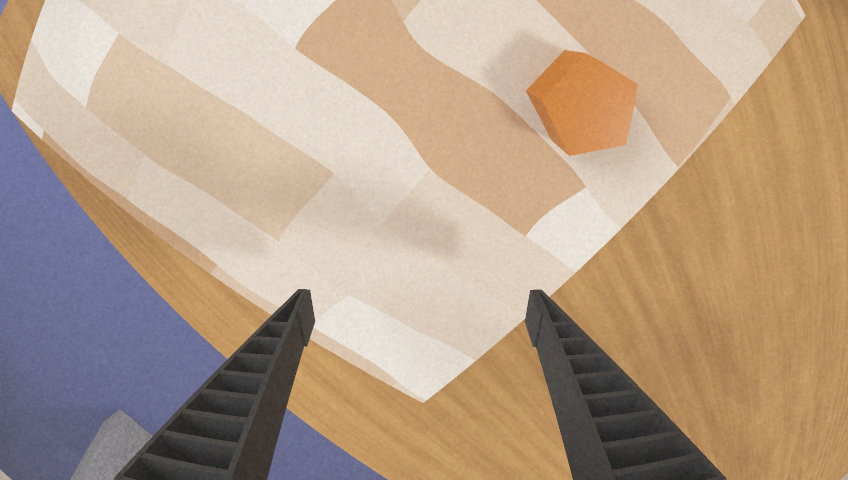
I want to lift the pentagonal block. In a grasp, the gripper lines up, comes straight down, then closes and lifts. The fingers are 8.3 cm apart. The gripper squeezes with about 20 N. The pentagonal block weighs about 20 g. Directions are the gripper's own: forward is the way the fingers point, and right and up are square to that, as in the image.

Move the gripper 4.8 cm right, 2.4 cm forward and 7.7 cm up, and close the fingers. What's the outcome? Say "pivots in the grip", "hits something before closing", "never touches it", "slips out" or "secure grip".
secure grip
